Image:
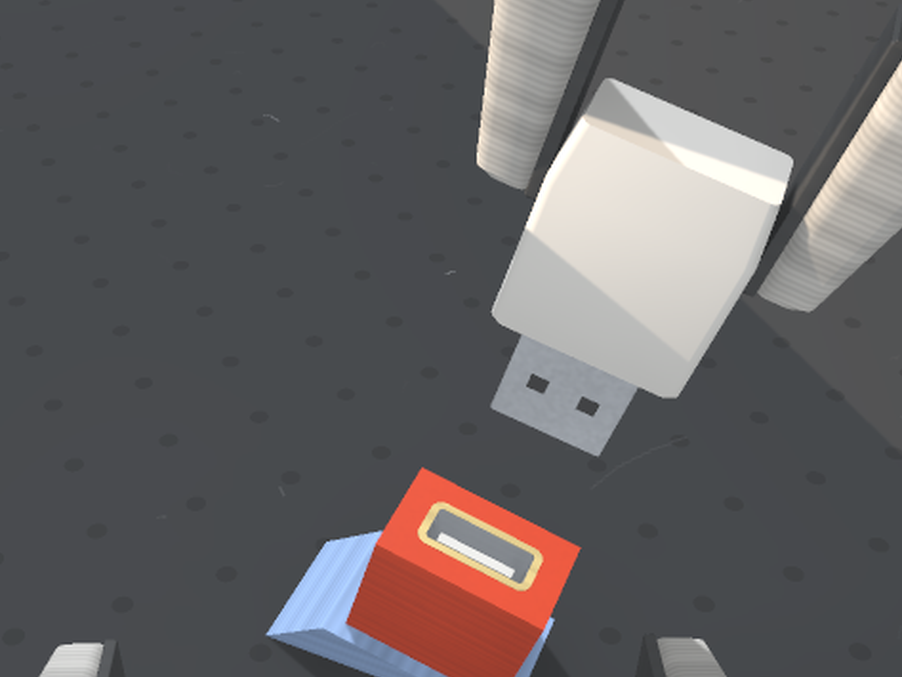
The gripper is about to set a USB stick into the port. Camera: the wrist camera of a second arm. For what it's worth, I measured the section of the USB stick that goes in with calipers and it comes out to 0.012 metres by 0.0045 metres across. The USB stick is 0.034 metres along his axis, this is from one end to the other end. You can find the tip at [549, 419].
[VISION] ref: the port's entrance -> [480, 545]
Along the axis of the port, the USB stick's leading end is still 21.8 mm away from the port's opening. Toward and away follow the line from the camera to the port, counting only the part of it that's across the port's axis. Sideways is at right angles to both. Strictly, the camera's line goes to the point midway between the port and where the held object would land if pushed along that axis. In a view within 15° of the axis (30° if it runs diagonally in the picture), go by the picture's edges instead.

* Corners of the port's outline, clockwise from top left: [440, 507], [535, 555], [521, 585], [424, 535]
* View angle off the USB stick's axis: 47 degrees
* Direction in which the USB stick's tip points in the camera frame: [-0.22, 0.59, 0.78]
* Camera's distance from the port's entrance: 13.8 cm
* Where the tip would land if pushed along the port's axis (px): [486, 545]
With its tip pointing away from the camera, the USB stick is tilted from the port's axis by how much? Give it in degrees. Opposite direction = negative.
0
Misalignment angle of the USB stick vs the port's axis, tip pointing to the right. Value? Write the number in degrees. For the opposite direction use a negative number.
0
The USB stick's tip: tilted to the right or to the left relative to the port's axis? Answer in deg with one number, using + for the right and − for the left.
0
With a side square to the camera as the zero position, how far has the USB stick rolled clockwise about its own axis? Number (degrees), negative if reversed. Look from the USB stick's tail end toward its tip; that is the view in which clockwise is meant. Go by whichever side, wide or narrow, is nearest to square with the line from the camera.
-2
